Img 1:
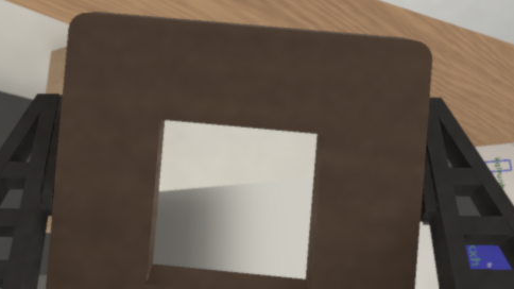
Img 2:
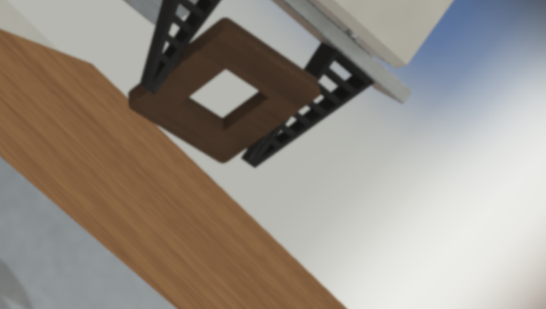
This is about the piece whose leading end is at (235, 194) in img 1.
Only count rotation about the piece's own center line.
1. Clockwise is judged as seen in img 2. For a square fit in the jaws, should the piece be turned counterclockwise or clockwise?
clockwise

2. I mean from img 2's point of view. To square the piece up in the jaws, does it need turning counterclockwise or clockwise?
clockwise

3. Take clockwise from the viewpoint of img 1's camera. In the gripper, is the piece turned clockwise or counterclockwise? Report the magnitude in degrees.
5° clockwise
